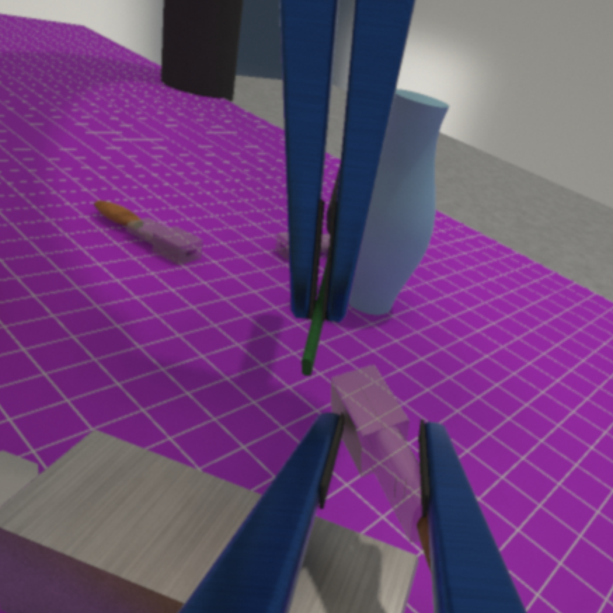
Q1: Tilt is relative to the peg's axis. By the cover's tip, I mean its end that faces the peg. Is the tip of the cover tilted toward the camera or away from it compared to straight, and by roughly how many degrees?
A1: Away from the camera, 10°
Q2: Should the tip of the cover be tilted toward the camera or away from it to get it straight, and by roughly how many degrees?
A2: Toward the camera, 10°
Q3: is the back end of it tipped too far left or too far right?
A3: right
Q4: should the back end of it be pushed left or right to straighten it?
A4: left
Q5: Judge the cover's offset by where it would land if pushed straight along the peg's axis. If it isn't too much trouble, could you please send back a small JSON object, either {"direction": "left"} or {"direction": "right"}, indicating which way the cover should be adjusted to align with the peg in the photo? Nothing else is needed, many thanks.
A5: {"direction": "left"}
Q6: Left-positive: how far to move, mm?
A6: 12.1 mm
